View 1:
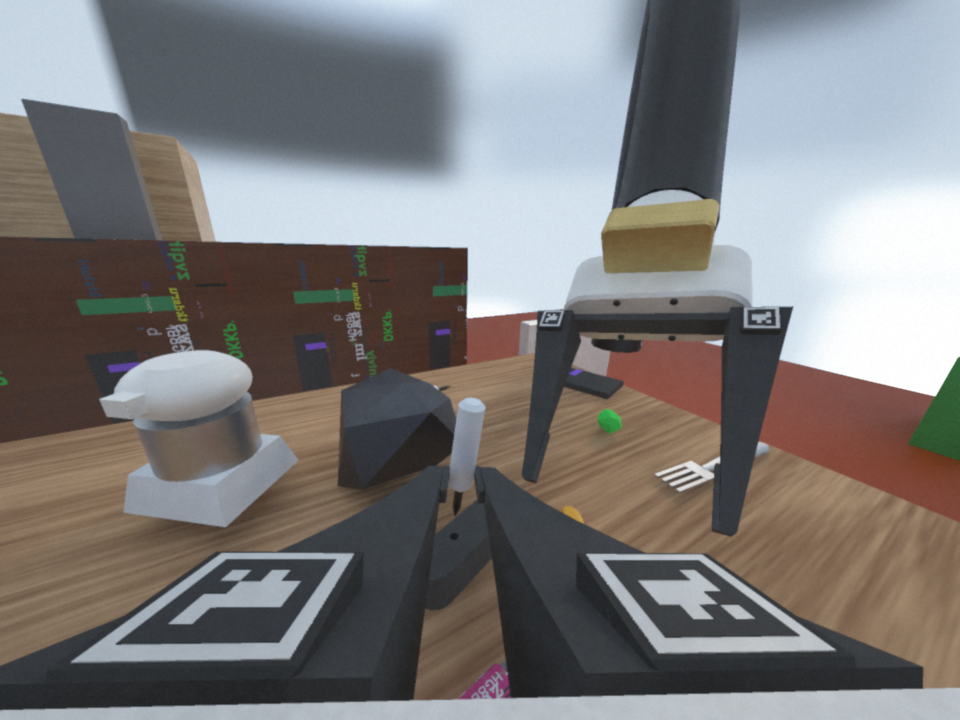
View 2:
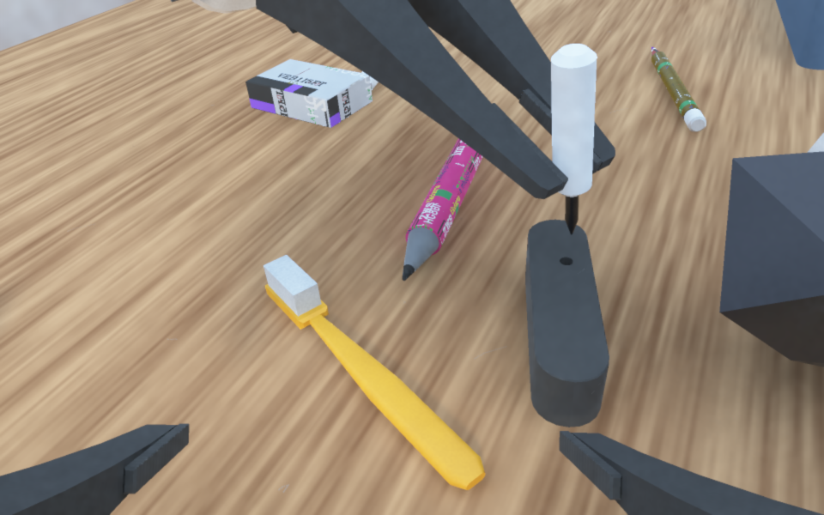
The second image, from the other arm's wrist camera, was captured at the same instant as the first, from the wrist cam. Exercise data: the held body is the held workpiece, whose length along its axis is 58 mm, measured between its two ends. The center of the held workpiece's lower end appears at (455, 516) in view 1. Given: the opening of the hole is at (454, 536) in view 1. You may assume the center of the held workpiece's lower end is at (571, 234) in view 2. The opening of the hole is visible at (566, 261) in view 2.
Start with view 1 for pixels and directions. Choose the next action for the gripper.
Swing the held workpiece's tail end 7 deg to the left, pivoting on its lower end. Shift the held workpiece 0.001 m nearer to the camera. Then slide it straight in.
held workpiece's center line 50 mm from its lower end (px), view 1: (469, 420)
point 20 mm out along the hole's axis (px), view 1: (454, 502)
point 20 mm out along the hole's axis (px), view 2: (572, 207)
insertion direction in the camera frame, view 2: [0.06, 0.79, 0.61]
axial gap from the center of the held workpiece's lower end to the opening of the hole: 0.011 m
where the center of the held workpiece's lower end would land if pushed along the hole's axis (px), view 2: (568, 263)
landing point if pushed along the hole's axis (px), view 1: (455, 534)
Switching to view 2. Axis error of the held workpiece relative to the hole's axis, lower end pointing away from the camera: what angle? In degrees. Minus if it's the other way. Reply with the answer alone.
6
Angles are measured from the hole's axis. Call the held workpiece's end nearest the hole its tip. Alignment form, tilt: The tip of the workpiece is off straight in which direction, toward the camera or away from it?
The tip is off straight by 6° away from the camera.
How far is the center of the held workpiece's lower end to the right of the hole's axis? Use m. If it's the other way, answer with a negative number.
0.001
